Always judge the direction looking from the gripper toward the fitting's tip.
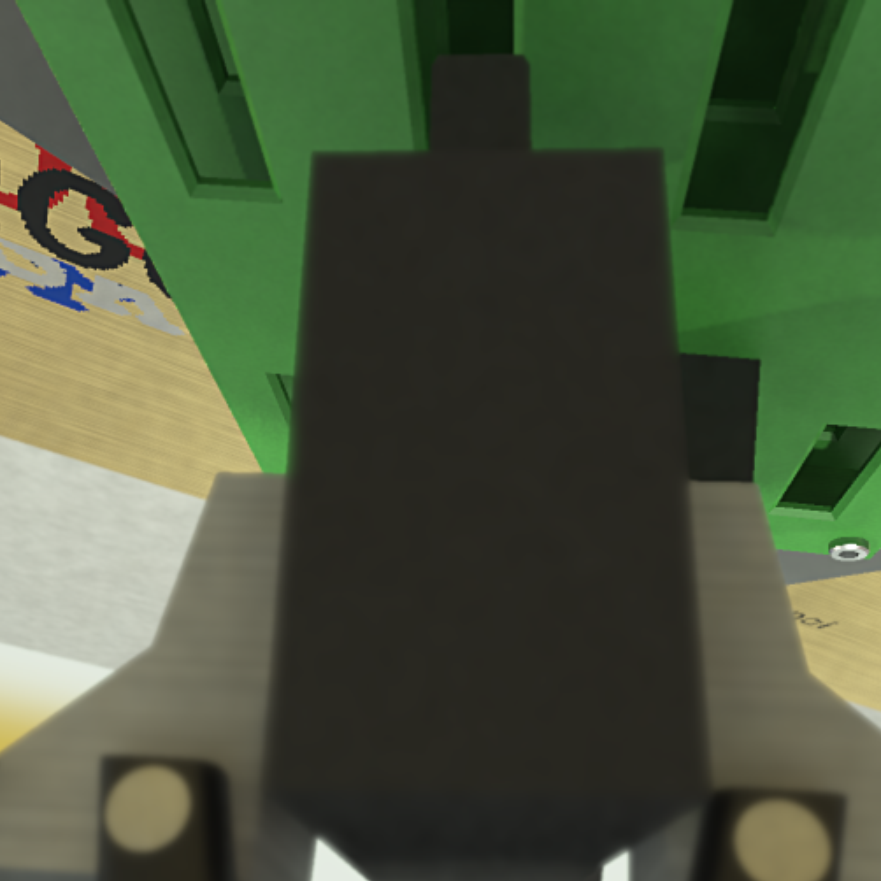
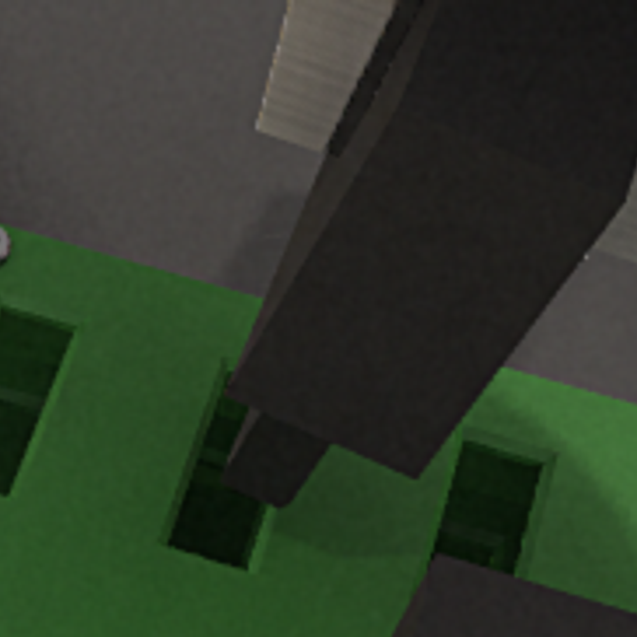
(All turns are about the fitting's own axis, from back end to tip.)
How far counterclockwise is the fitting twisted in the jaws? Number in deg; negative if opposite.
-3
